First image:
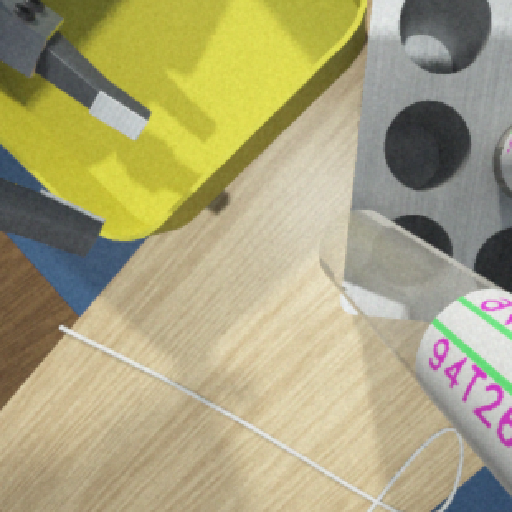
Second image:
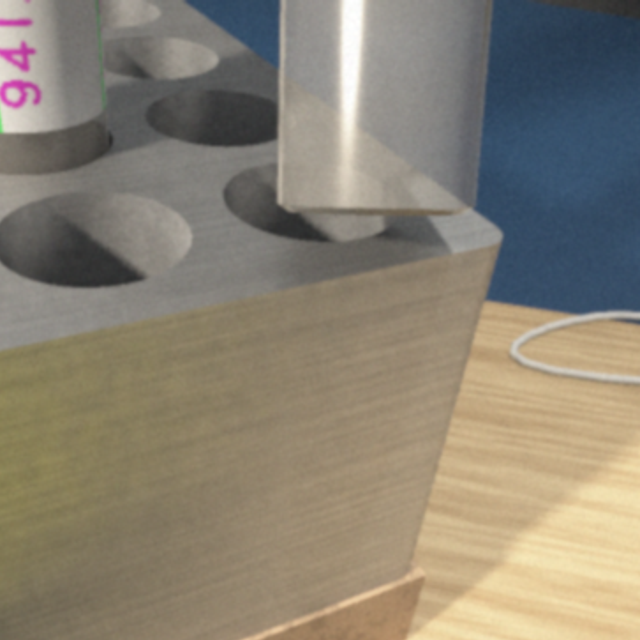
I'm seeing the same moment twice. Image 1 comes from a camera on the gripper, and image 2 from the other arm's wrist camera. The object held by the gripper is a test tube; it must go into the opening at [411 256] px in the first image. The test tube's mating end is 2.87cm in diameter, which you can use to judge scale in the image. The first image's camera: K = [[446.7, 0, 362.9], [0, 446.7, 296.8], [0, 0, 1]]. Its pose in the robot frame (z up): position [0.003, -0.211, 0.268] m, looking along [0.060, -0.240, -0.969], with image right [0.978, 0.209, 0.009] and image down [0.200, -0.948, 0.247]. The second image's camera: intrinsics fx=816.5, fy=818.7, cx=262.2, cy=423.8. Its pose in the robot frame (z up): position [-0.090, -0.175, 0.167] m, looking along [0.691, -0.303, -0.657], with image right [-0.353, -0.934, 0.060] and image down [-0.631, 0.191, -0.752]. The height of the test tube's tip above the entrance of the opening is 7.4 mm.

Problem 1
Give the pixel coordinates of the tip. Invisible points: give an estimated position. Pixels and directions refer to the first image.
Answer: (357, 249)
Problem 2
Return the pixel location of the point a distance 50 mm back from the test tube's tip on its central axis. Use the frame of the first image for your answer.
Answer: (428, 310)
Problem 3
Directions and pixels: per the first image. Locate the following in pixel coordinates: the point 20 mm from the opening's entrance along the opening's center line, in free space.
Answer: (418, 265)
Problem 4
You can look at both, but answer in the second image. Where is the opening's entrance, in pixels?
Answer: (311, 198)
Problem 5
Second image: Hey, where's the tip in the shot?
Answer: (374, 211)
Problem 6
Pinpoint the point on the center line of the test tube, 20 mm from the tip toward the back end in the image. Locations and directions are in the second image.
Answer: (381, 64)
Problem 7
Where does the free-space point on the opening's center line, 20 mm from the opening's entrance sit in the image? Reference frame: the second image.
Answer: (324, 77)
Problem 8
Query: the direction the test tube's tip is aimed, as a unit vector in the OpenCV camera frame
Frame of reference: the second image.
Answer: [-0.01, 0.96, 0.29]
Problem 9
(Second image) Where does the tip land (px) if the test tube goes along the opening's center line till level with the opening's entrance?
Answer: (367, 256)
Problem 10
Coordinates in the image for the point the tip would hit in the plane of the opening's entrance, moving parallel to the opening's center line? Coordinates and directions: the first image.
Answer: (357, 246)
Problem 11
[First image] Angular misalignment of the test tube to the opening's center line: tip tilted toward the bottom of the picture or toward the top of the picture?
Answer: up
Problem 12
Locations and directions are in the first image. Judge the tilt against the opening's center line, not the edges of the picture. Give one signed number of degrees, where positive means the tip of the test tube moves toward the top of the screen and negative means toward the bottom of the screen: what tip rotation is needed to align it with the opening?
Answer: -11
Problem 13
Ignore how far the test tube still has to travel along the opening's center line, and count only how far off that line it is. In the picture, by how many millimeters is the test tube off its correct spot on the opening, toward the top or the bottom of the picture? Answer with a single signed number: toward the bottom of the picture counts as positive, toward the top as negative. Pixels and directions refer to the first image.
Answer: -3.6 mm
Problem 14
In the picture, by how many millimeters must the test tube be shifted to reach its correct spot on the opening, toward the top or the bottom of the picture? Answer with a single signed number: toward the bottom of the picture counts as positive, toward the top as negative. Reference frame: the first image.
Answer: +3.6 mm
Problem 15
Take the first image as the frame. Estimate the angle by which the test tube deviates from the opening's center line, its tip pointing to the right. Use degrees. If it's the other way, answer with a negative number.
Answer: -21
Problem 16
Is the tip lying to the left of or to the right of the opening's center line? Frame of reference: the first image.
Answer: left
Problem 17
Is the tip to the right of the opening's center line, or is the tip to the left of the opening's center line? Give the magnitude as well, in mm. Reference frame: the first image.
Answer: left, 20.0 mm
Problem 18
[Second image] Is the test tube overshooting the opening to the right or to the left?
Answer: right
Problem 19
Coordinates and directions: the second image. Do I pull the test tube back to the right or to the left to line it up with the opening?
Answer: left
